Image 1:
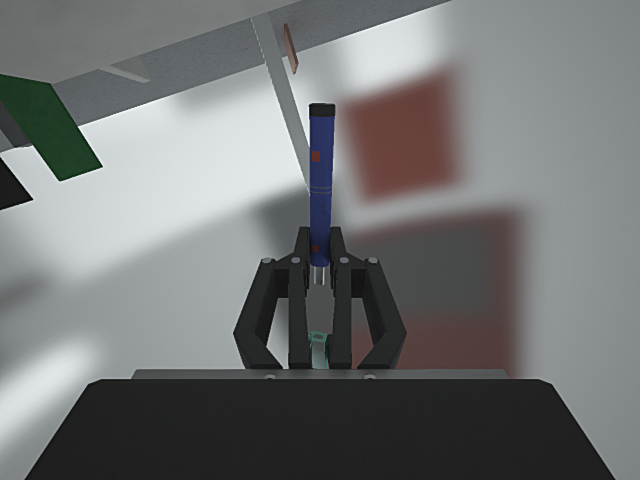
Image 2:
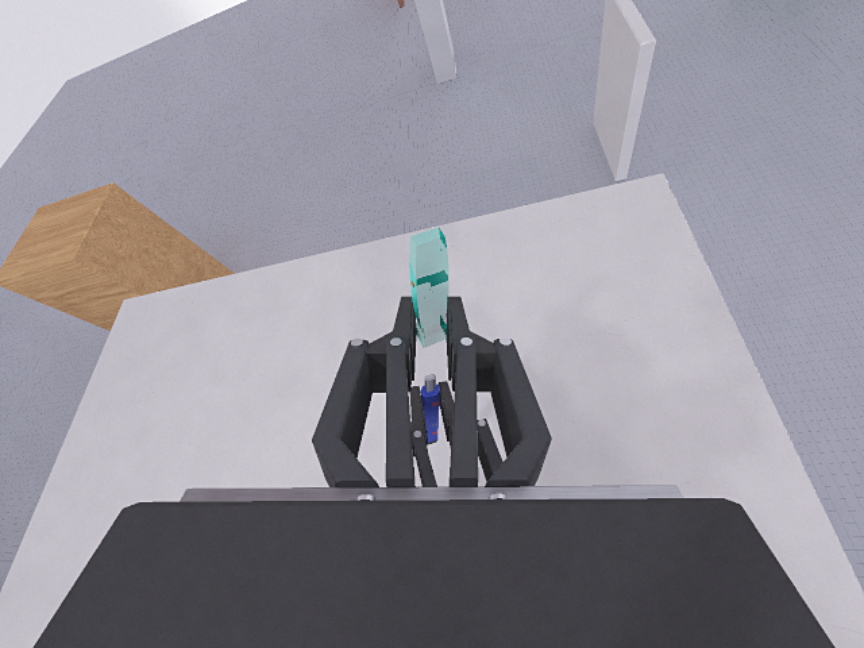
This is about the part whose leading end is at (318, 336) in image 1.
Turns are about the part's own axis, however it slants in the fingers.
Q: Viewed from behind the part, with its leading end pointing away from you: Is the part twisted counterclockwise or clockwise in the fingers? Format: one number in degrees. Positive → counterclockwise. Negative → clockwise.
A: 24
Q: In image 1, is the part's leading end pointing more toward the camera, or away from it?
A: Toward
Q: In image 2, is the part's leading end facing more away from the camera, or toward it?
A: Away
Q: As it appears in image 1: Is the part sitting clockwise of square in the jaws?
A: Yes
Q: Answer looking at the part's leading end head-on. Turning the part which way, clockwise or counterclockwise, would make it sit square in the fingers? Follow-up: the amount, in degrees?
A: 24° counterclockwise
